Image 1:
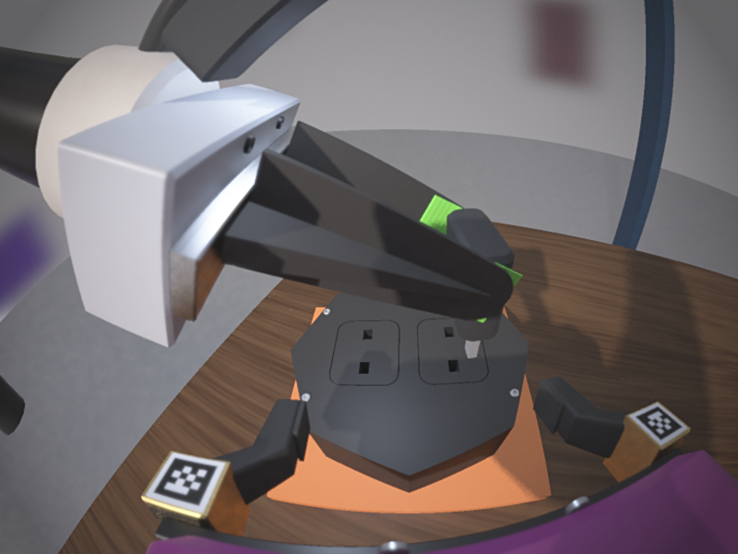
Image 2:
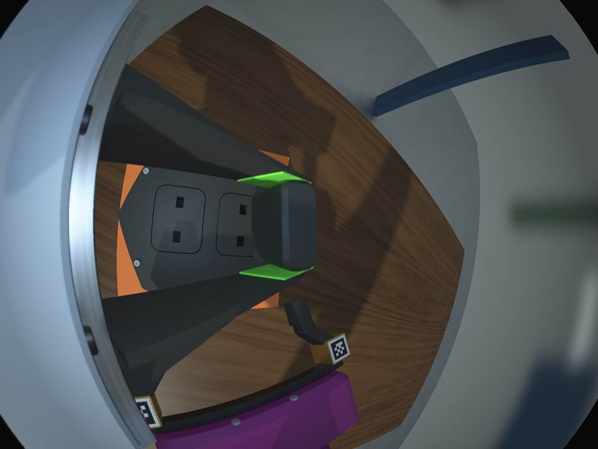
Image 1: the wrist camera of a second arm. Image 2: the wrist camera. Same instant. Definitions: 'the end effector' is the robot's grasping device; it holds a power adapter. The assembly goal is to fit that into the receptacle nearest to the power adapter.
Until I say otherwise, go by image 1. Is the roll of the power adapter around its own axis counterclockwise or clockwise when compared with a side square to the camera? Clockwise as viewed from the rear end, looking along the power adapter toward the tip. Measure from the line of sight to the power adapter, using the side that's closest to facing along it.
counterclockwise
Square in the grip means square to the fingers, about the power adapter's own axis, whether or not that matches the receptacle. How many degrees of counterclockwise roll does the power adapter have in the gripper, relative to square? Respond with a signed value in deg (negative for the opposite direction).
0
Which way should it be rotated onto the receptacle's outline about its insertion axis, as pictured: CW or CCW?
CW
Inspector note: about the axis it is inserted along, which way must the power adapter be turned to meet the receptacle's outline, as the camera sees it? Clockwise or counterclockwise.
clockwise
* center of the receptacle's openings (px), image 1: (451, 348)
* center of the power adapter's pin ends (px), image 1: (464, 335)
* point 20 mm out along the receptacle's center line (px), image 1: (454, 321)
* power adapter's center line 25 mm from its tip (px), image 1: (470, 297)
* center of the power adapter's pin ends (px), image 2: (254, 226)
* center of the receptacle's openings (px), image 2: (241, 225)
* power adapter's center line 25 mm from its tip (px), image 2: (269, 226)
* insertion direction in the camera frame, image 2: [-0.51, 0.01, 0.86]
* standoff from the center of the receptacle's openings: 9.8 mm
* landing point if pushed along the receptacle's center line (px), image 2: (249, 226)
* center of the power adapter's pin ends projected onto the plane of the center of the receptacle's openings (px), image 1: (462, 347)
